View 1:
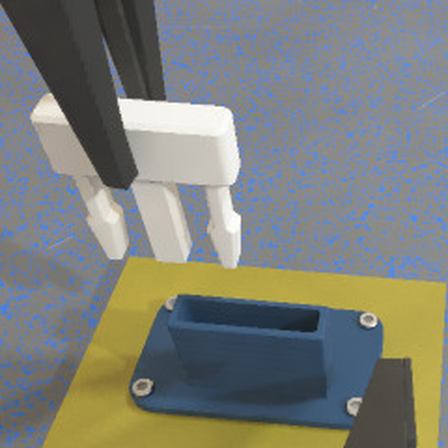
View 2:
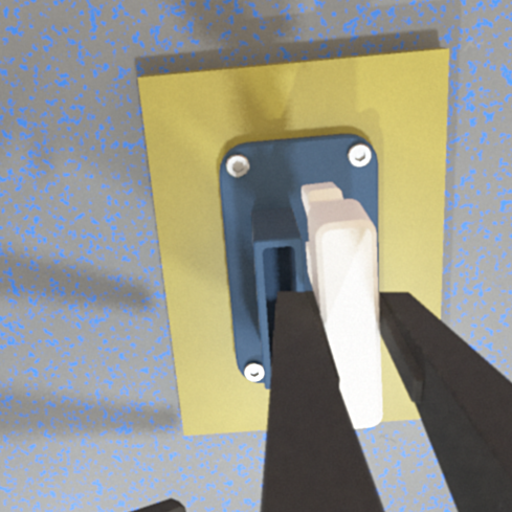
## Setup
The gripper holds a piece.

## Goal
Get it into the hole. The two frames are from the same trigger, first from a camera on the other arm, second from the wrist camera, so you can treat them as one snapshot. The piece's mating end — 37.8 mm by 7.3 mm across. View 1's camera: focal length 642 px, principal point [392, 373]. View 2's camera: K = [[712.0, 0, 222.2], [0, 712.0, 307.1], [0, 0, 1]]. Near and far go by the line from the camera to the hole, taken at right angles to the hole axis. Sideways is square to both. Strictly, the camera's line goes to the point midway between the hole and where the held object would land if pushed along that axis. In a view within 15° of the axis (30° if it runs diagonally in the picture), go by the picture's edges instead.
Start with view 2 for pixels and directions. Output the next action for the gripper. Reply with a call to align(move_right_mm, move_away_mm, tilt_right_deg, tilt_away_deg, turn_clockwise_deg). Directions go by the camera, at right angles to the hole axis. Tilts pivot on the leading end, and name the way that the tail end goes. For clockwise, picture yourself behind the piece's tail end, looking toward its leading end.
align(-13.2, 18.1, 0, -1, 2)
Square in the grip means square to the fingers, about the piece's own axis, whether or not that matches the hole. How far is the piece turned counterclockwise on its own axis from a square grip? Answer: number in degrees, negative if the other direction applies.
7
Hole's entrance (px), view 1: [248, 315]
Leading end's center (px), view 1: [175, 254]
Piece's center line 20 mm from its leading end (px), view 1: [156, 193]
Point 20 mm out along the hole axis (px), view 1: [236, 262]
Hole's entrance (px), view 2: [282, 317]
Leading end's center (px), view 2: [322, 254]
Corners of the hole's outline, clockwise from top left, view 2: [261, 248], [294, 245], [301, 381], [271, 383]
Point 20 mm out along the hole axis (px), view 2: [288, 351]
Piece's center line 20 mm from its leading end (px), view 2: [334, 287]
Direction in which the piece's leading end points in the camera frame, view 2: [0.00, -0.41, 0.91]
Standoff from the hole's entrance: 11 mm
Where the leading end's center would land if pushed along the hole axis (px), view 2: [316, 240]
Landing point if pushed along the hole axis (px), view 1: [185, 283]
